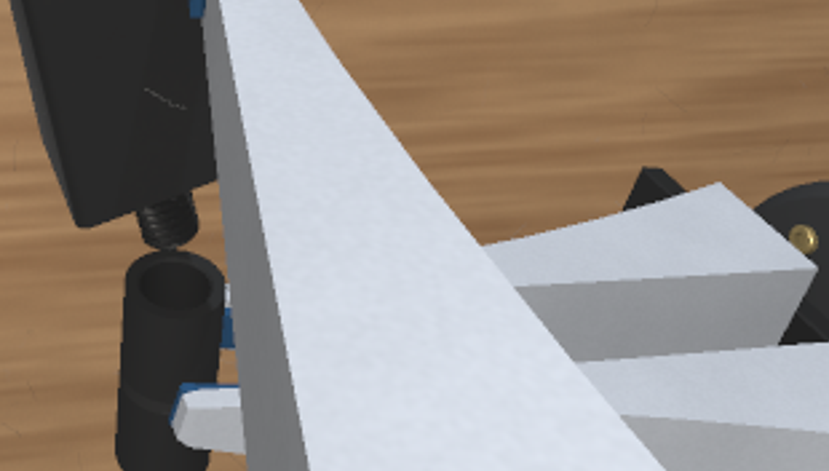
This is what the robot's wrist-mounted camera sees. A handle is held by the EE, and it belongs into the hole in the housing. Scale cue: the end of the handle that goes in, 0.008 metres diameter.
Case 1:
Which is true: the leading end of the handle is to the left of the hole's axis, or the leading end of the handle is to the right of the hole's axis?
Left

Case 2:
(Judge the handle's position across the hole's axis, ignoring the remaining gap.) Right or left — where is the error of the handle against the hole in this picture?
Left

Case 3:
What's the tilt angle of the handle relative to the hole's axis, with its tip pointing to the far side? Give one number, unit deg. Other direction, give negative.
0

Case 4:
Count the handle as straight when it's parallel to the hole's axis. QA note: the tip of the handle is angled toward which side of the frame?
Right
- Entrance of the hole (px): (175, 282)
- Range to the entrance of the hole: 17.5 cm

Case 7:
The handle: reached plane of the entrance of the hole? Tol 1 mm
No
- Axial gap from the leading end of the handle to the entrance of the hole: 9.3 mm
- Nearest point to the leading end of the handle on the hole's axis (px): (180, 226)
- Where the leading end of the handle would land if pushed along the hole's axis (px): (167, 288)
